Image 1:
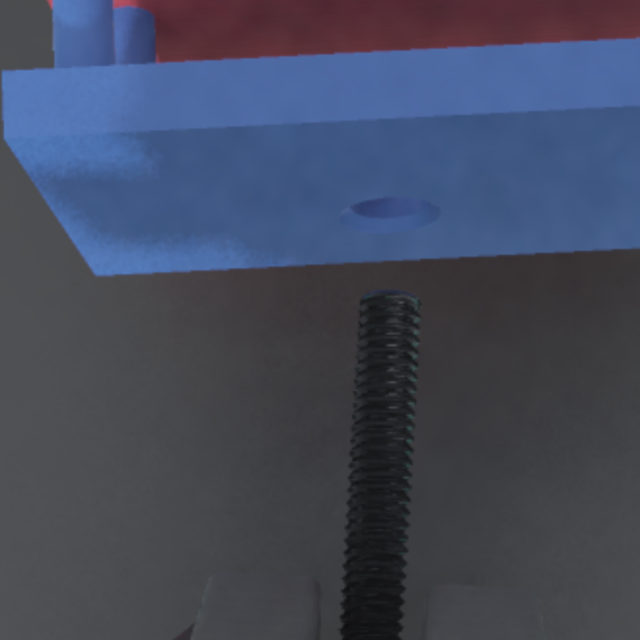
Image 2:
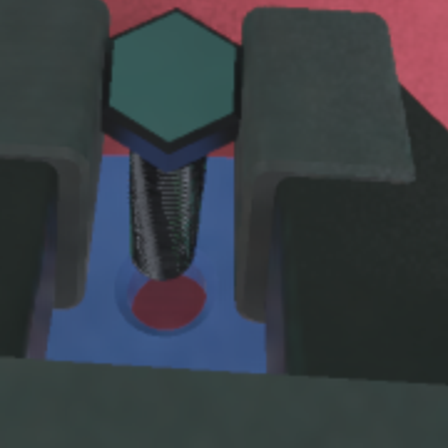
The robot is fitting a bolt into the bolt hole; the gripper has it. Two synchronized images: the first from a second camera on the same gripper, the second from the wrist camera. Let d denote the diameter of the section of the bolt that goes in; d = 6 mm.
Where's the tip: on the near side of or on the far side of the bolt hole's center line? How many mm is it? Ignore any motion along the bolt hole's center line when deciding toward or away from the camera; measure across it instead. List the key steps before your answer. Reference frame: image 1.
Image 1: tip at (390, 301), bolt hole at (390, 215)
Image 2: tip at (162, 249), bolt hole at (166, 287)
Let g be the gap along the axis, d the offset away from image 1's camera, and s the offset to the right in image 1
s ≈ -0.4 mm
In image 1 it looks 7.8 mm out along the axis: 0.94 g + 0.34 d = 7.8
In image 2 it looks 3.3 mm out along the axis: 0.4 g + 0.9 d + 0.2 s = 3.3
Solving: g = 8.3 mm, d = 0.1 mm
So: far side, 0.1 mm

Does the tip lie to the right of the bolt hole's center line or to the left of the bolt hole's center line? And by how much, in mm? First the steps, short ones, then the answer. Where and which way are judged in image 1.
Tip at (390, 301), bolt hole at (390, 215)
Gap along the axis ≈ 8.2 mm
Pushed straight in, it lands at (386, 216)
Its miss has a component of 4.0 px left
Scale that way ≈ 10.55 px/mm
Offset = 4.0 / 10.55 = 0.4 mm
So: left, 0.4 mm

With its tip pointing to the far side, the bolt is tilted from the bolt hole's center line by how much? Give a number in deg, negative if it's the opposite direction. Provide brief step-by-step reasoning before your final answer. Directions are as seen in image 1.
If it were straight, the bolt would be seen about 74° from end-on
It's seen about 67° from end-on
Its back end leans 74 - 67 = 7° to the near side, so its tip points to the far side
So: 7

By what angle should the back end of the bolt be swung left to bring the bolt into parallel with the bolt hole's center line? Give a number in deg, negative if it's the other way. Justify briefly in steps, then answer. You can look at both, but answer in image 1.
Tip at (390, 301)
30 mm back along its center line: (372, 613)
If it were straight, that would be at (407, 618)
The difference has a component of 34.1 px left
At about 10.94 px/mm, that's 34.1 / 10.94 = 3.1 mm
Its back end leans asin(3.1 / 30) = 6° that way, so its tip points right
So: -6

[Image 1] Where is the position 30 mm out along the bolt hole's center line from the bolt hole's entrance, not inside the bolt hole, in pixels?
(406, 530)

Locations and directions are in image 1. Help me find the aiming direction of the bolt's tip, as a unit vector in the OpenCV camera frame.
[0.06, -0.98, 0.19]

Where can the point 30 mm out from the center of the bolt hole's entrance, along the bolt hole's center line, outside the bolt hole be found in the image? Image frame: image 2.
(134, 134)

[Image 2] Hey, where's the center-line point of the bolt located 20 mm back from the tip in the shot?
(167, 174)

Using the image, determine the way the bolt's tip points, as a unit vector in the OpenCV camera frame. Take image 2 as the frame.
[-0.01, 0.43, 0.90]

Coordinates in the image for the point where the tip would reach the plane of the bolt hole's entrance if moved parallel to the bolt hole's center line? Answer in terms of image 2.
(170, 286)
